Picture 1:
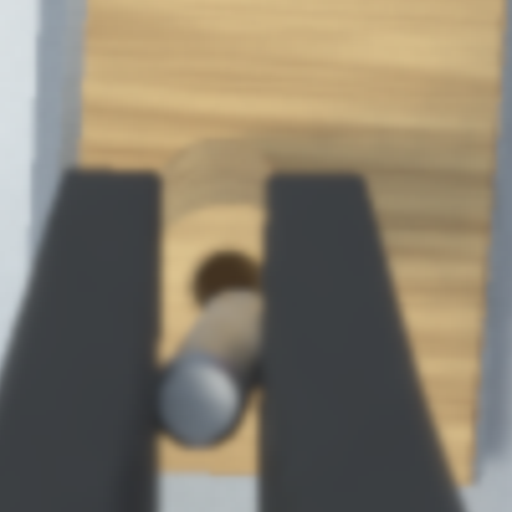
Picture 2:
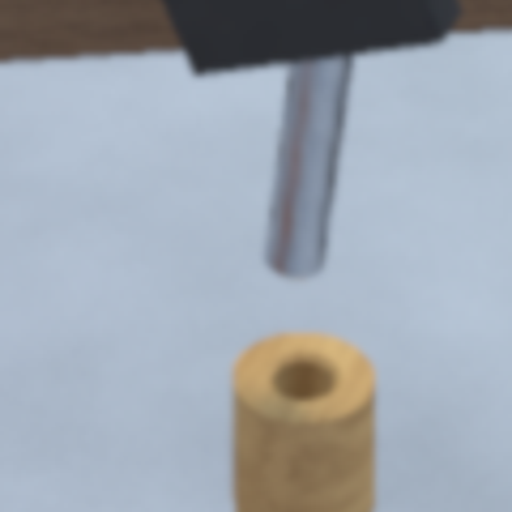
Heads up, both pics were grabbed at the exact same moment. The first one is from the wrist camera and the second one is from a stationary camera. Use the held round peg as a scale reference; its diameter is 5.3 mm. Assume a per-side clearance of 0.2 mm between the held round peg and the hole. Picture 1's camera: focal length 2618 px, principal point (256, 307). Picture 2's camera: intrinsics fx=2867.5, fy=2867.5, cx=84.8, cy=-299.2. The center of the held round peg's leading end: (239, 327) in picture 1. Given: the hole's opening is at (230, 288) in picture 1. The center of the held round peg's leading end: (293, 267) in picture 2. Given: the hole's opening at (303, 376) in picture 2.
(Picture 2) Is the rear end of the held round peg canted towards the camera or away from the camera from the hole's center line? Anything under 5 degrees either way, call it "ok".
ok
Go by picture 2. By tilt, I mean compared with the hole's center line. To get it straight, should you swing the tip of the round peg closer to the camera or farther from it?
farther
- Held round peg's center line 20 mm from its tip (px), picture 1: (223, 356)
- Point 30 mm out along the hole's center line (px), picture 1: (240, 371)
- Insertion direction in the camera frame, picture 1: [-0.03, -0.18, 0.98]
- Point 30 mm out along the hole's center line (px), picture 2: (302, 80)
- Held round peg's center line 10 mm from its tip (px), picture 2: (307, 166)
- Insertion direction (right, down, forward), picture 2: [0.03, 0.91, 0.42]
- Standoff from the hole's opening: 11.5 mm
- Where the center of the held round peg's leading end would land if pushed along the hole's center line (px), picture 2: (293, 376)
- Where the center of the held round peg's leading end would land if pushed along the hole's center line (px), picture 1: (235, 298)
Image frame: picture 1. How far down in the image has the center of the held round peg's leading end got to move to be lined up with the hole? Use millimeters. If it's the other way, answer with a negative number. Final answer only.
-0.8
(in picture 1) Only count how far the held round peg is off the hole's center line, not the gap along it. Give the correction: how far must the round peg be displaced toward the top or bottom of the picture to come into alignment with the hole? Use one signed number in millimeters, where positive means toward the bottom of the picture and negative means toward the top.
-0.8 mm
